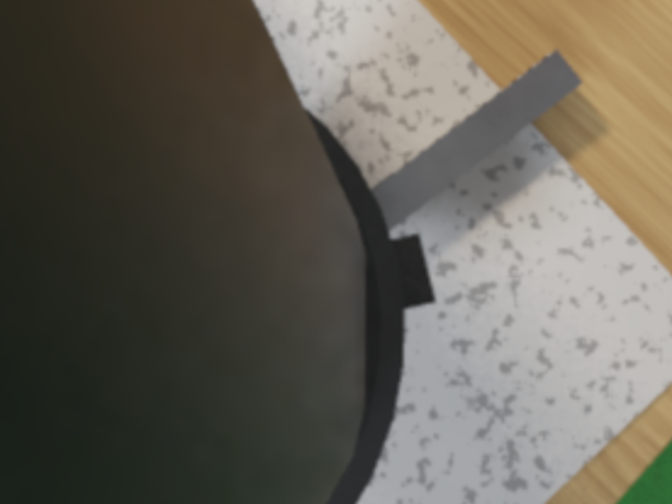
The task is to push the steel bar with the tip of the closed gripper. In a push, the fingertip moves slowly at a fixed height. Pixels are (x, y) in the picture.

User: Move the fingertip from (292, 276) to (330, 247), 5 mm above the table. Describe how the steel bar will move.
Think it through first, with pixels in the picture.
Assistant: In the picture, it goes mostly right.
The center of mass is at (445, 159).
The push's line passes through the center of mass.
Pushing right, through the center of mass, slides it with almost no turn.
Answer: It slides along with almost no turn.
